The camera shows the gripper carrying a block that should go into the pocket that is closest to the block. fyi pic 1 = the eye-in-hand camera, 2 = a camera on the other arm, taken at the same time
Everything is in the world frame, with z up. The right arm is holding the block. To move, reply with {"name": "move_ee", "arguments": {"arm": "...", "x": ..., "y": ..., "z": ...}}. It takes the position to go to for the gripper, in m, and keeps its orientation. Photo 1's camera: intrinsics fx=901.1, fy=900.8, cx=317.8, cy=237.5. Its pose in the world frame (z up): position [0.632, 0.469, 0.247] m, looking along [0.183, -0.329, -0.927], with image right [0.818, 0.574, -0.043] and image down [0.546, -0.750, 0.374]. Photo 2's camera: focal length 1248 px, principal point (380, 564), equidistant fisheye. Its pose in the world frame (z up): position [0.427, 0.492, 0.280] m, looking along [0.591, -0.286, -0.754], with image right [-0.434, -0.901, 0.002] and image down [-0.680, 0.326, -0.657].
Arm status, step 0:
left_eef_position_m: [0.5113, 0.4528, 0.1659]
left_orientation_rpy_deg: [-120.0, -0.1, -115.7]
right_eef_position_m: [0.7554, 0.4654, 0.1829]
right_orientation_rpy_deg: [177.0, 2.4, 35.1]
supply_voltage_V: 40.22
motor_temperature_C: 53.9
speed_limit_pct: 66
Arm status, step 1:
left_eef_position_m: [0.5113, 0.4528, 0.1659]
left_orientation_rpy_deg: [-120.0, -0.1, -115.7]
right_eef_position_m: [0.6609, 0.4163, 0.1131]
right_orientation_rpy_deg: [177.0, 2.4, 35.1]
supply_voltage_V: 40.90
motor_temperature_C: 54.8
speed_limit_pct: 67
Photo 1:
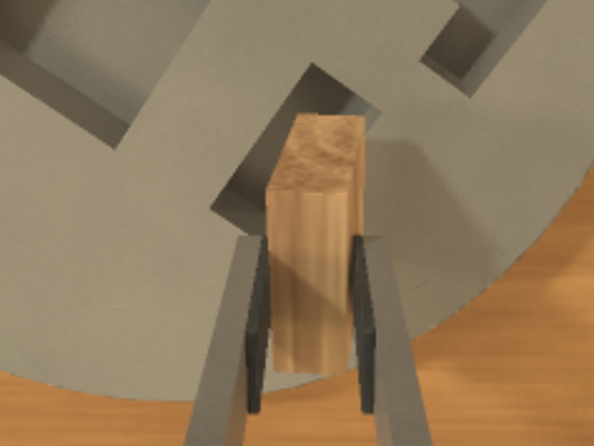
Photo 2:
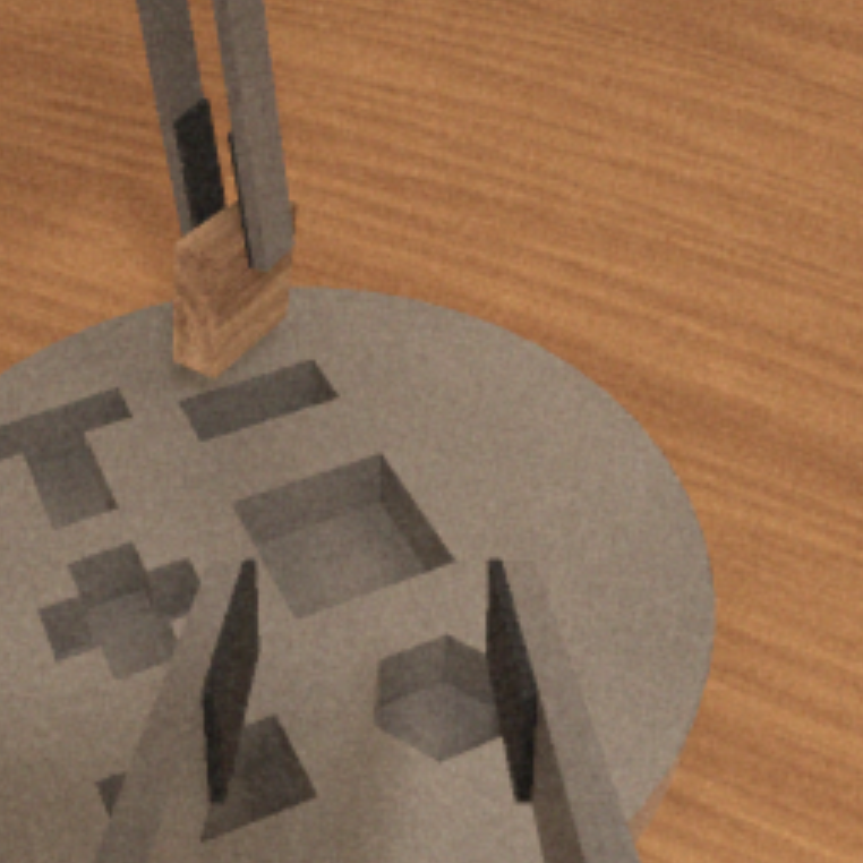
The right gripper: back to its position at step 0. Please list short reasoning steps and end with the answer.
Now at [0.6609, 0.4163, 0.1131]
Move by [0.0945, 0.0491, 0.0698]
x: 0.6609 + 0.0945 = 0.7554
y: 0.4163 + 0.0491 = 0.4654
z: 0.1131 + 0.0698 = 0.1829
Final answer: {"name": "move_ee", "arguments": {"arm": "right", "x": 0.7554, "y": 0.4654, "z": 0.1829}}
